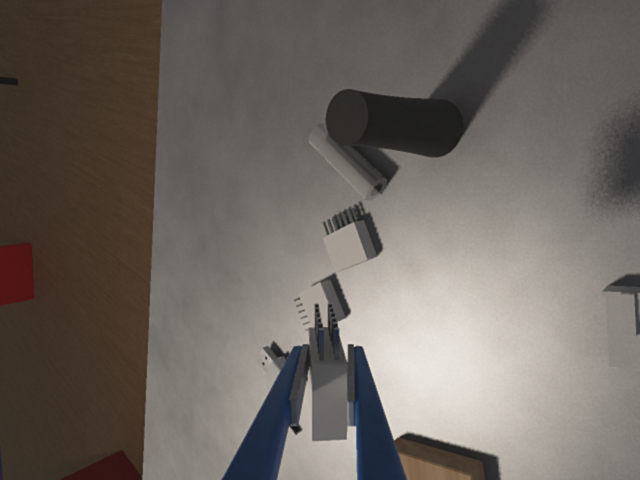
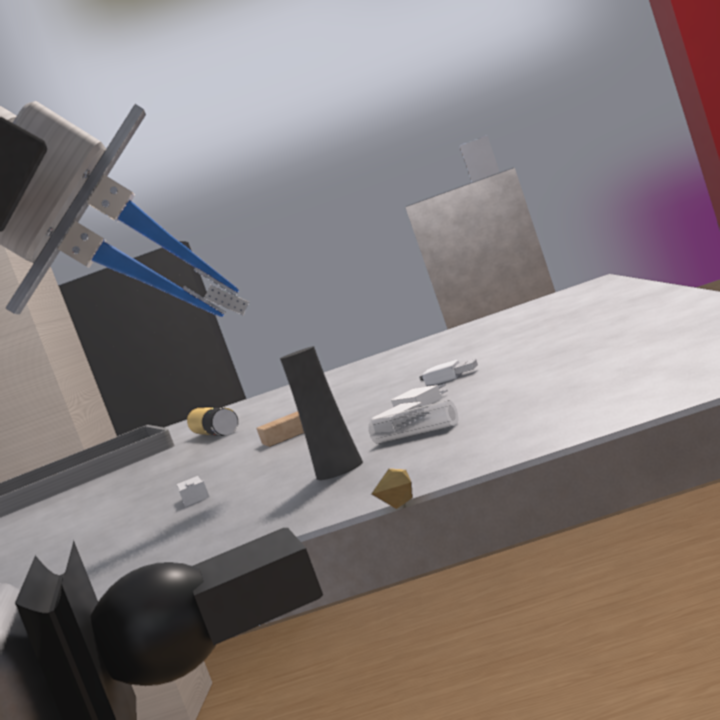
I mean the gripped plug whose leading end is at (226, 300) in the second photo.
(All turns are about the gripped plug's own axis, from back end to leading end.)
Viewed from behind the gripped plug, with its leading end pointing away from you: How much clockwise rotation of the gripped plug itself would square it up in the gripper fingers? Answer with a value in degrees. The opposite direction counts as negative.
-8

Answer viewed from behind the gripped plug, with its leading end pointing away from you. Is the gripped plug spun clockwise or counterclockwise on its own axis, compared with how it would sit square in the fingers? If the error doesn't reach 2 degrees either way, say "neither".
Clockwise
